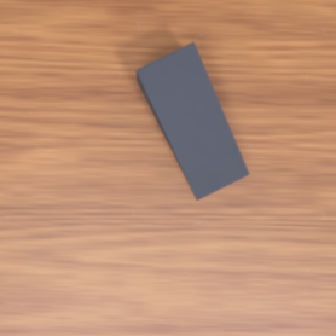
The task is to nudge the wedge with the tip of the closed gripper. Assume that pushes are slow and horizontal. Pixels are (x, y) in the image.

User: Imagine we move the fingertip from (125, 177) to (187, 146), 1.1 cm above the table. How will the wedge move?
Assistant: It slides, and turns counterclockwise by about 20° (seen from above).

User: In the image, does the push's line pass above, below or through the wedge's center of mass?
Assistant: Below it

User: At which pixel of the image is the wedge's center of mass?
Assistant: (185, 107)

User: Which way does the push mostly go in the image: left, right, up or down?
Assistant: right
